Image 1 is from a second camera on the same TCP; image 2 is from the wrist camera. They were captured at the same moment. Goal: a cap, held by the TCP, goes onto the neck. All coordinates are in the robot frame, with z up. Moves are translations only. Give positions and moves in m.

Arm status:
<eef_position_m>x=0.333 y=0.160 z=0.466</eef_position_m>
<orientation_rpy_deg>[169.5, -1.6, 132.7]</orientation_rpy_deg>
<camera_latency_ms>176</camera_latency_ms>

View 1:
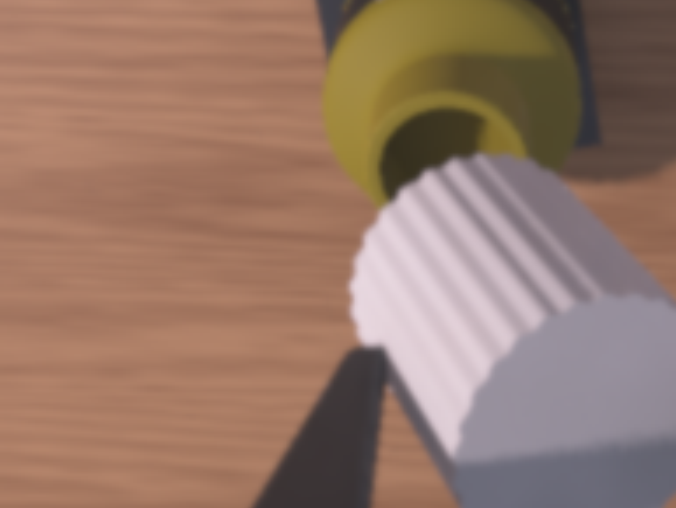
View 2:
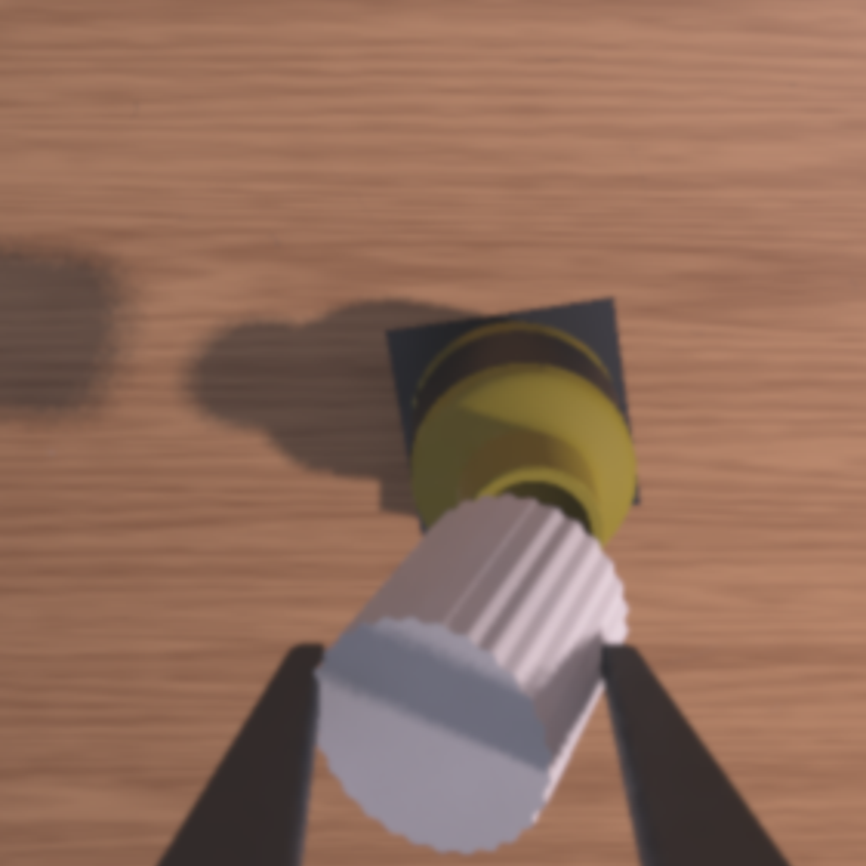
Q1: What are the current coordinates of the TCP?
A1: x=0.333 y=0.160 z=0.466
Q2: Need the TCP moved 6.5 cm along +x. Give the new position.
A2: x=0.398 y=0.160 z=0.466
